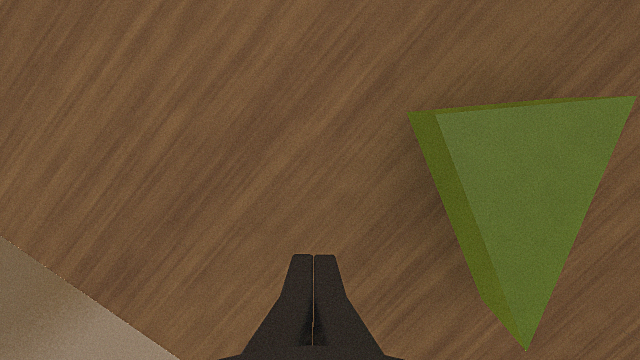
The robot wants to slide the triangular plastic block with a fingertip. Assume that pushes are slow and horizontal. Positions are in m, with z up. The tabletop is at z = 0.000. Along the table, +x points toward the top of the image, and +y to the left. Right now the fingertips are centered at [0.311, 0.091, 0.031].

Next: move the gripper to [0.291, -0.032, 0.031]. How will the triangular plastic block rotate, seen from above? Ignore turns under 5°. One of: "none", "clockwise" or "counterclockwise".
counterclockwise
